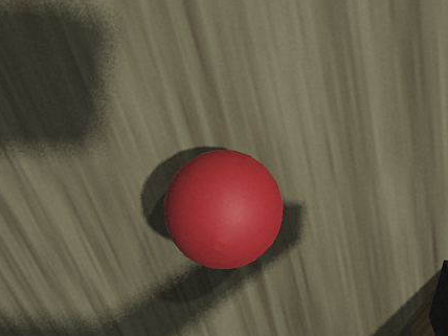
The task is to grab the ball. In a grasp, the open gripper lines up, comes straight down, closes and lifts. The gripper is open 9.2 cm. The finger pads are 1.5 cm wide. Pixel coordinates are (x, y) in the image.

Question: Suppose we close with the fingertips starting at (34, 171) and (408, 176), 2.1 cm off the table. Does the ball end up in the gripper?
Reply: No.
